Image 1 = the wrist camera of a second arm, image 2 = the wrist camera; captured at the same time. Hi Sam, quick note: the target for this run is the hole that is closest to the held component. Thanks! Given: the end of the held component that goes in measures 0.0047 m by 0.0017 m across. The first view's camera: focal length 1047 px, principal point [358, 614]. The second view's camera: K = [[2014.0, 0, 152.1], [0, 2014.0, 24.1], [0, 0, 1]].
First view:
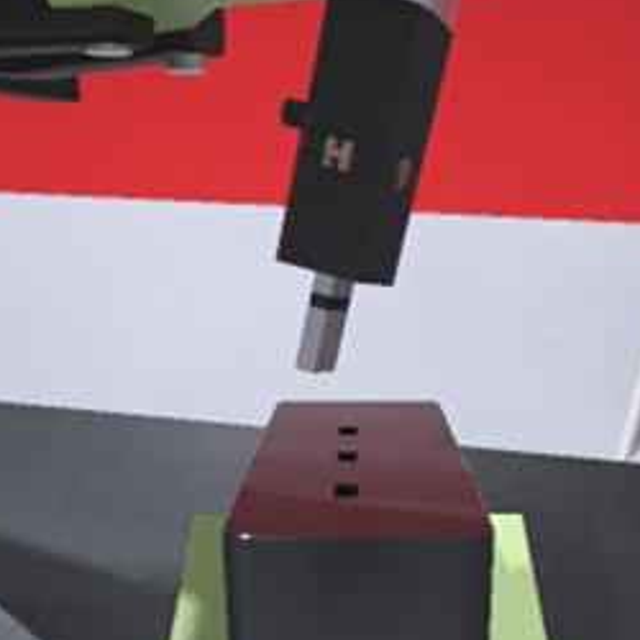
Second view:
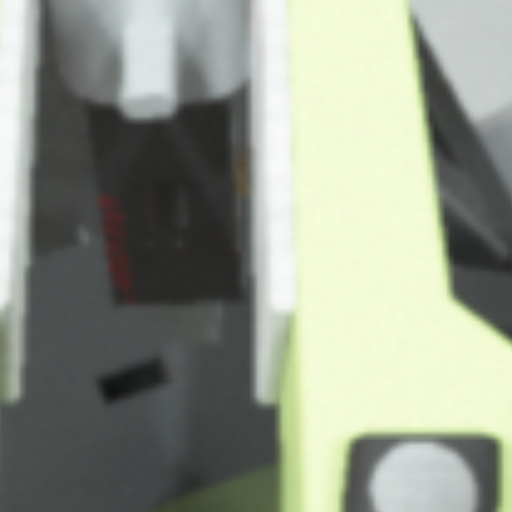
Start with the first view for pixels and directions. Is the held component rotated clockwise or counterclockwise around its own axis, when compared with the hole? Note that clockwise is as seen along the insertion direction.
clockwise

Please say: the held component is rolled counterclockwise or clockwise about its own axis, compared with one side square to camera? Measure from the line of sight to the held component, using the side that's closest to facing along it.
clockwise

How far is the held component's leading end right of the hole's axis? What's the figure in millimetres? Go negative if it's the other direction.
-2.6

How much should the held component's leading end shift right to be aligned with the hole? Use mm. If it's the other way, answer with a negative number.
2.6

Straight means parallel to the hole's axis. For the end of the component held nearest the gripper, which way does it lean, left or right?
right

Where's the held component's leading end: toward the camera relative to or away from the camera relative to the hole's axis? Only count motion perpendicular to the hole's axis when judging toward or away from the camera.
toward

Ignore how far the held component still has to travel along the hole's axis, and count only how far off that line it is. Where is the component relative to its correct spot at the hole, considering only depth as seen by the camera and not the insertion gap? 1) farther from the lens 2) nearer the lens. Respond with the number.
2

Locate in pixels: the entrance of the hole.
[345, 490]

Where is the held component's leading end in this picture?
[315, 370]

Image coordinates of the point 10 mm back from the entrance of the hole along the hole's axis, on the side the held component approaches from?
[345, 379]

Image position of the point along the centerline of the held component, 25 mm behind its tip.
[385, 48]

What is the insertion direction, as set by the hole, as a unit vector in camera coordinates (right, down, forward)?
[0.00, 0.94, 0.35]

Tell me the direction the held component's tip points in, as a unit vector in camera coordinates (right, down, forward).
[-0.23, 0.91, 0.34]

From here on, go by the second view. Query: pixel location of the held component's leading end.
[185, 333]

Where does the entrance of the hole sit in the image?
[134, 379]

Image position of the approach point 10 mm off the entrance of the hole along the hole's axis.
[134, 322]

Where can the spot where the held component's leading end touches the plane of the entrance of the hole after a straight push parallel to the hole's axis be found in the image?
[182, 396]

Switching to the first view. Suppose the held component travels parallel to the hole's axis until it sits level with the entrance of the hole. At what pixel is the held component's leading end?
[316, 498]

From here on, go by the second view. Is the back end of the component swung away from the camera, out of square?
Yes

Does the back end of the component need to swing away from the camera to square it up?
No

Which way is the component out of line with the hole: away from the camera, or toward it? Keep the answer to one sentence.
It is out of line toward the camera.

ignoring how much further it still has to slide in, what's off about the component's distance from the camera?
it's too close
